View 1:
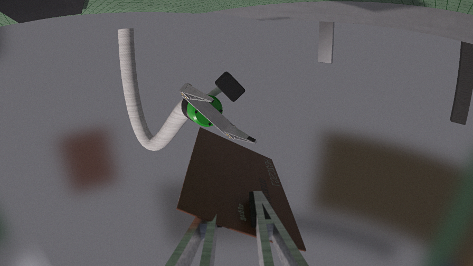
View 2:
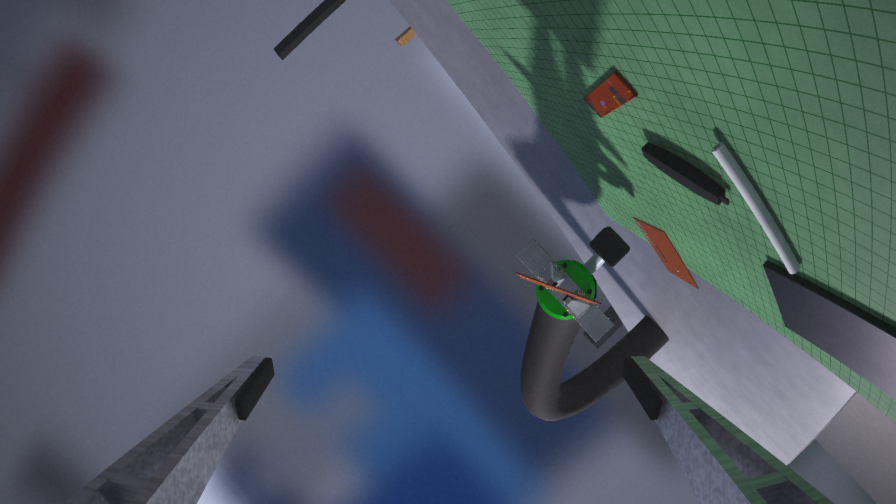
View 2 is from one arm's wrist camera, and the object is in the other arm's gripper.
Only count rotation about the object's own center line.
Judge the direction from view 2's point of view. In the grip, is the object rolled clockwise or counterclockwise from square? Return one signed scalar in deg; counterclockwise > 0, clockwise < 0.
27
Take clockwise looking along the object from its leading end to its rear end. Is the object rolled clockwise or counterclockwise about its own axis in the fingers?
Counterclockwise
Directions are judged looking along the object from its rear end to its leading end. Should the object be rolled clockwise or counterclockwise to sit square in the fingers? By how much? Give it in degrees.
Counterclockwise, 27°
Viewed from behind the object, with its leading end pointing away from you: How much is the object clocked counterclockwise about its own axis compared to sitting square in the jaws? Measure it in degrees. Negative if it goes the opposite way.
-27
